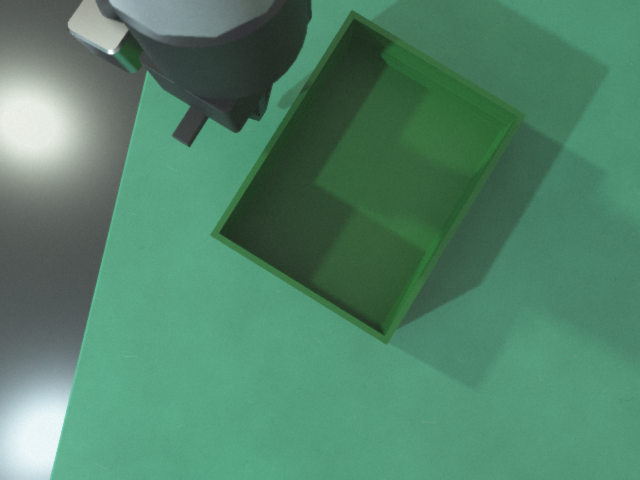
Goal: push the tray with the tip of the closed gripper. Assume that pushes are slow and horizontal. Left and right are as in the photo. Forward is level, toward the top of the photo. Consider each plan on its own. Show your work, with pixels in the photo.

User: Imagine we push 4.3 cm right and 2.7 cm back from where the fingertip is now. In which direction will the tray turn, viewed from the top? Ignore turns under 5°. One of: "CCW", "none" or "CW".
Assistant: Center of mass: (365, 181)
Path: (259, 113) to (322, 152)
Looking along the push, its line passes 0.2 cm left of the center of mass.
That leaves almost no lever to turn it.
Answer: none

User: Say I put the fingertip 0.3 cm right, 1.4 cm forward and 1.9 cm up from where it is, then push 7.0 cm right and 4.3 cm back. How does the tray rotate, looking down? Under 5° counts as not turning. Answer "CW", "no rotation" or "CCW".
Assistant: Center of mass: (365, 181)
Path: (261, 84) to (368, 149)
Looking along the push, its line passes 1.6 cm left of the center of mass.
Pushing on the left turns it clockwise.
Answer: CW
